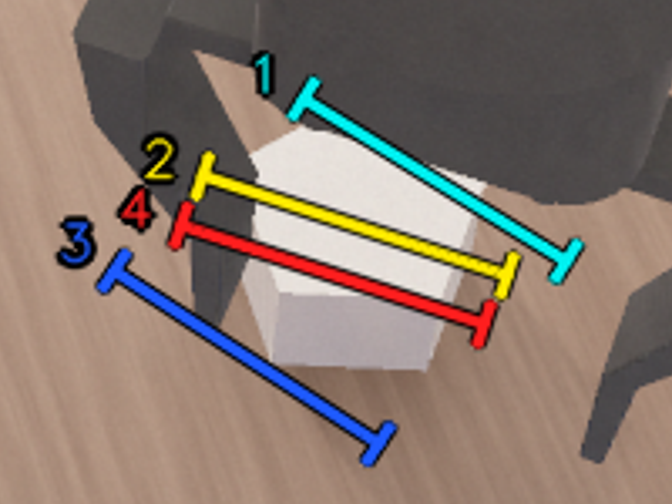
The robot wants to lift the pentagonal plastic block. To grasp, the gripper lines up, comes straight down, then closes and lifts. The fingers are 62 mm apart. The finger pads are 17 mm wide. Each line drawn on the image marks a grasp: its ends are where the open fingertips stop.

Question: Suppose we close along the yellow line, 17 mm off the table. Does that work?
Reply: Yes.
